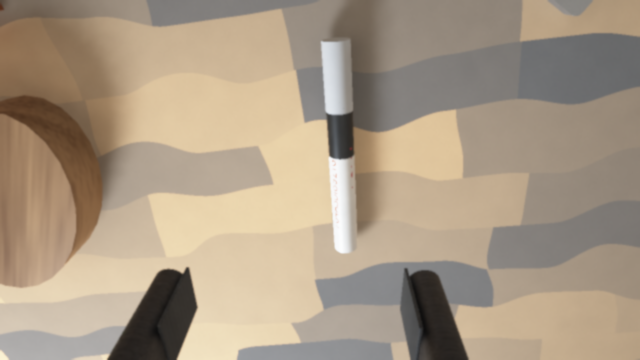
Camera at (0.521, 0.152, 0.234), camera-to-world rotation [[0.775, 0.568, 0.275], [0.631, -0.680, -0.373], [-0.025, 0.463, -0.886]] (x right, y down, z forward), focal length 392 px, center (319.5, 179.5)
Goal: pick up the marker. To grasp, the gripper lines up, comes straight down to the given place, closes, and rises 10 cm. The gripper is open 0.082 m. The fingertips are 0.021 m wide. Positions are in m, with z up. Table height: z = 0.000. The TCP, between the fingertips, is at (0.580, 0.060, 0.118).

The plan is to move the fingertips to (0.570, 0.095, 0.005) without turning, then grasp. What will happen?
It's held firmly, and lifts cleanly.

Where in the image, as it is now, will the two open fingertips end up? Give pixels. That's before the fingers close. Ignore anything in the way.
(266, 115) and (401, 114)

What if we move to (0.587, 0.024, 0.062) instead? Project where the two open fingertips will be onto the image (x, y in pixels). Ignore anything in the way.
(202, 259) and (349, 260)

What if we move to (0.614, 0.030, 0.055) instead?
(250, 269) and (389, 270)
